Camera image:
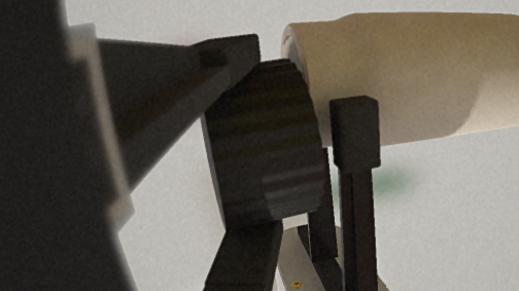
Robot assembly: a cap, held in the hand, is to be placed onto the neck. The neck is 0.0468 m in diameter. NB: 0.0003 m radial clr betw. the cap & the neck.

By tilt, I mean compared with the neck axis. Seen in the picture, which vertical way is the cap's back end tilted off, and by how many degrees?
Down, 4°
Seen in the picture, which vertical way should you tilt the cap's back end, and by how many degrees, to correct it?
Up, 4°
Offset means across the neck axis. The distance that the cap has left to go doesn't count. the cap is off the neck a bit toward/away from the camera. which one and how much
toward, 15 mm
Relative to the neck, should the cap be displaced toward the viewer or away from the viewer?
Away from the viewer
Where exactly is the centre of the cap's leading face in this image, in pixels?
(296, 135)
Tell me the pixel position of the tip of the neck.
(292, 87)
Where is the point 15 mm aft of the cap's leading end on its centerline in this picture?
(252, 143)
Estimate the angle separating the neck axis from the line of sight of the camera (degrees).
79
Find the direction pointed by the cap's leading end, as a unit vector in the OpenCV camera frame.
[0.94, -0.19, 0.30]
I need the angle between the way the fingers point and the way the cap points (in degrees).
69
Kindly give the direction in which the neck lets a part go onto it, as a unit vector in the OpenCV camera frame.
[0.96, -0.12, 0.24]
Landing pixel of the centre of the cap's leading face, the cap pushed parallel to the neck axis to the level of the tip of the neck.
(306, 133)
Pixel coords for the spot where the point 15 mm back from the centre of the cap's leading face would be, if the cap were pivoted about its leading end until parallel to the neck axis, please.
(251, 140)
